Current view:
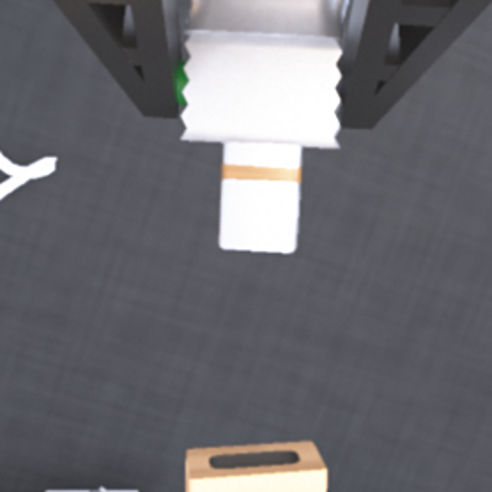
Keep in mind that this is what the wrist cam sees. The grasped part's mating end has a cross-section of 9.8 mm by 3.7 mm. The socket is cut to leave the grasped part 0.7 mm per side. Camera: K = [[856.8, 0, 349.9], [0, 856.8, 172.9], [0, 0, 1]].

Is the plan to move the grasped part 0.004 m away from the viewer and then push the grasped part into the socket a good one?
No. That move goes the wrong way. Tilt the grasped part's back end 2° to the left, pivoting on its leading end. Twist it 14° anticlockwise, as seen from its back end. Move the grasped part 0.004 m toward the viewer. Then slide it straight in.
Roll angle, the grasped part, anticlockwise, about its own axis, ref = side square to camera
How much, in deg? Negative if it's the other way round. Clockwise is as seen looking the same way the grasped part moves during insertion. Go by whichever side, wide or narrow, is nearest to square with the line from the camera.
-7
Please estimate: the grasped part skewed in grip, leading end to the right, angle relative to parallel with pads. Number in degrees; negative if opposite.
0
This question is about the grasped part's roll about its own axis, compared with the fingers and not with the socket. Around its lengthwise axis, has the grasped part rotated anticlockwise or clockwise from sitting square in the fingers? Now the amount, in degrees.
clockwise, 8°
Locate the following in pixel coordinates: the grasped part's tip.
[257, 248]
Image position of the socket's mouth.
[254, 459]
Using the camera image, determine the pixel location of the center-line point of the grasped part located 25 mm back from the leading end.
[268, 51]
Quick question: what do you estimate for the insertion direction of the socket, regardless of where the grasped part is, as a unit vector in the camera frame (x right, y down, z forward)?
[-0.01, 1.00, 0.03]
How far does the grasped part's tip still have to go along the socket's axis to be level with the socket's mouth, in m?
0.026 m
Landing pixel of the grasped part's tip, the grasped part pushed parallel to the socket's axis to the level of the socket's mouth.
[256, 448]
